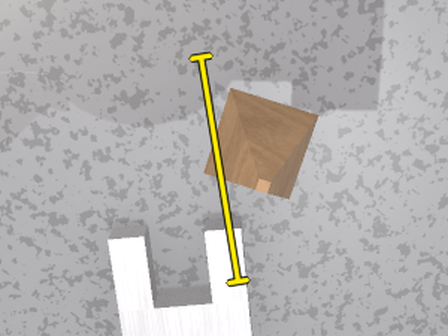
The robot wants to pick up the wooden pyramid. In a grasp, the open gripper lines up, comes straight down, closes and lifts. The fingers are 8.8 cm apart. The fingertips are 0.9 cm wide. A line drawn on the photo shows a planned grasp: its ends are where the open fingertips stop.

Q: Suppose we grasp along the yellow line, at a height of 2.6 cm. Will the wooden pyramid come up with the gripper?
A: No.
